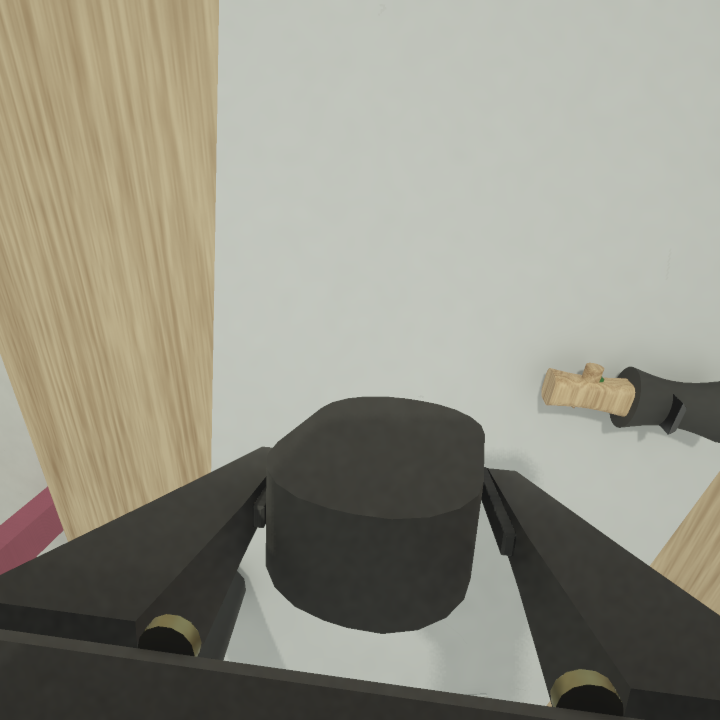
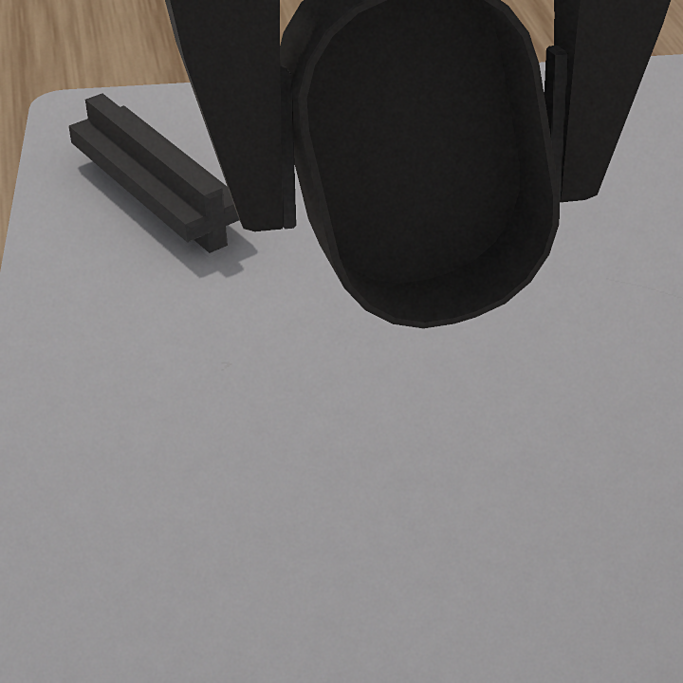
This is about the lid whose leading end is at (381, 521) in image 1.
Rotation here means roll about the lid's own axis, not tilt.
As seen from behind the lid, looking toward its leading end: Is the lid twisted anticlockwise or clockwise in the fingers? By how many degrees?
12 degrees clockwise
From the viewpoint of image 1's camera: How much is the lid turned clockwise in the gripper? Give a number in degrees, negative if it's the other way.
12
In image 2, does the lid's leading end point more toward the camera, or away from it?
Toward
